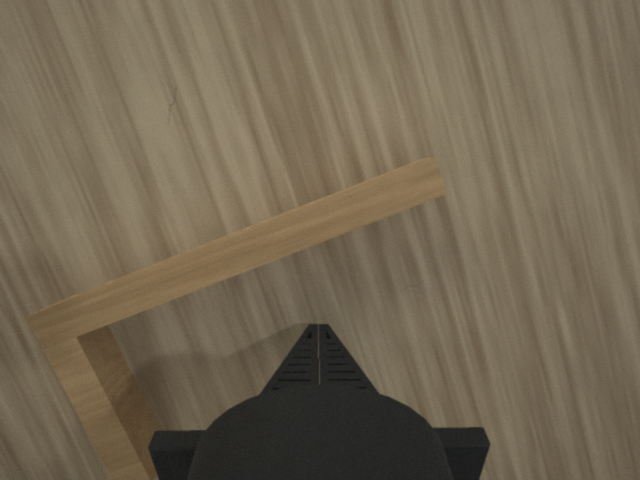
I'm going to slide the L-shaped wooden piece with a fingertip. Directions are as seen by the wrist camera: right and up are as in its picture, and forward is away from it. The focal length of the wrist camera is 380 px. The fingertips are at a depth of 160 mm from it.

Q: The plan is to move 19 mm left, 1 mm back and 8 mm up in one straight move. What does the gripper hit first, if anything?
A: Nothing

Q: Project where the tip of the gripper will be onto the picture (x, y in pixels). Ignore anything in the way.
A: [273, 313]
